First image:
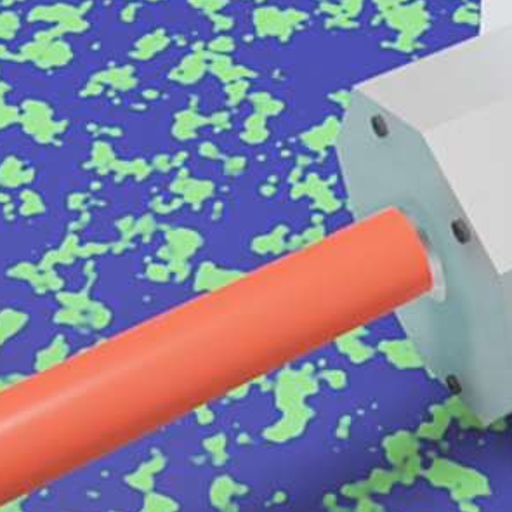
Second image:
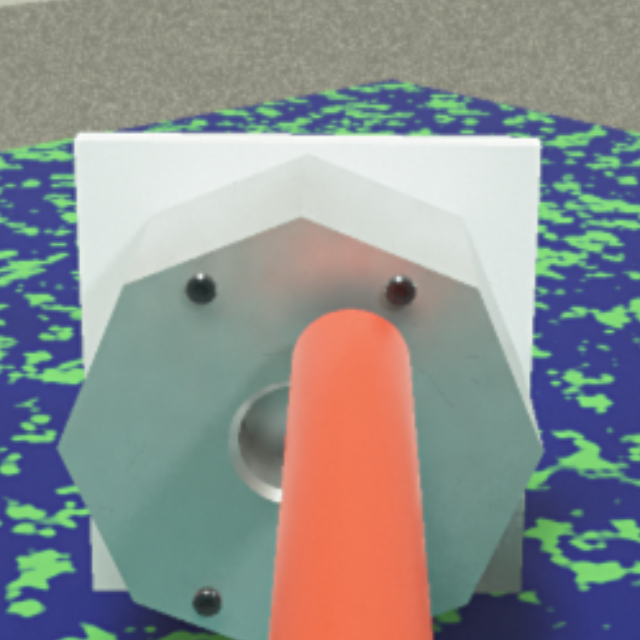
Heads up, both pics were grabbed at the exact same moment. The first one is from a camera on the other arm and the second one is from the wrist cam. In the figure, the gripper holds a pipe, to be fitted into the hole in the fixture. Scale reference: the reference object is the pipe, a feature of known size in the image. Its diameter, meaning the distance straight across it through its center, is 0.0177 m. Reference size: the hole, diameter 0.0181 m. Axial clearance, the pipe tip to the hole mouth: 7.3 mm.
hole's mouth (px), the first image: x=419, y=255
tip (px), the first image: x=408, y=250
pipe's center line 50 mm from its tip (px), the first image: x=162, y=369
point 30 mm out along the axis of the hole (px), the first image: x=287, y=316
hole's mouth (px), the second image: x=295, y=443
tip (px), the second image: x=351, y=365
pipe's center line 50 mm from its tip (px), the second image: x=350, y=525
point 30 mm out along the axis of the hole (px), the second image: x=288, y=530
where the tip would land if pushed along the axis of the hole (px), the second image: x=351, y=347
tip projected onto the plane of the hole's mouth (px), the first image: x=442, y=234
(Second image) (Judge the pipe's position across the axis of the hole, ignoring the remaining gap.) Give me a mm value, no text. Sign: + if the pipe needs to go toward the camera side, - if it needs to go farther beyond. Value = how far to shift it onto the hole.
-16.4
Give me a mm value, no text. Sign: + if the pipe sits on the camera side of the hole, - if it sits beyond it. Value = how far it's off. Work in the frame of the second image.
16.4
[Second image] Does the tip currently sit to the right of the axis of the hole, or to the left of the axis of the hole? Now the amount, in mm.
right, 7.9 mm
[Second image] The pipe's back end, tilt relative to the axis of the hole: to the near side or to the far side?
far side
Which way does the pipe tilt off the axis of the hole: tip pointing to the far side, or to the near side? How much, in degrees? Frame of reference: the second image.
near side, 2°
